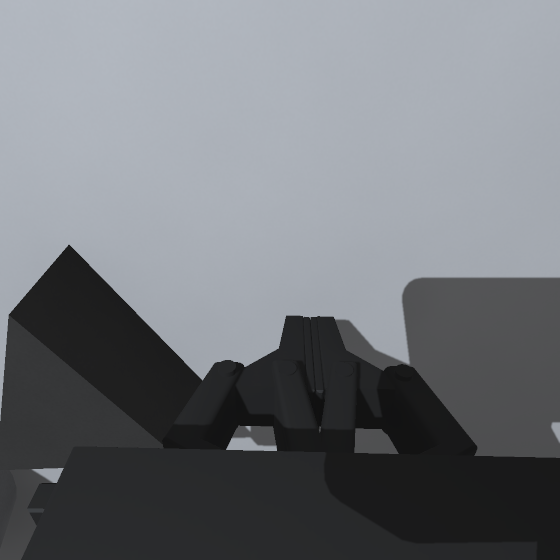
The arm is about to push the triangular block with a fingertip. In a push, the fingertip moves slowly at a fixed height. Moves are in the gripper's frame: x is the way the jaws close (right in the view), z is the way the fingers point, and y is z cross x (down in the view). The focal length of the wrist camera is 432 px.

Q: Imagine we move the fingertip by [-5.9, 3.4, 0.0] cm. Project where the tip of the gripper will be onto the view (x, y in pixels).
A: [136, 404]

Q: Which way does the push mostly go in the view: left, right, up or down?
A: left

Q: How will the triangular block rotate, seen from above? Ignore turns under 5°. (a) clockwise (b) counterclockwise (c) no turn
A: a
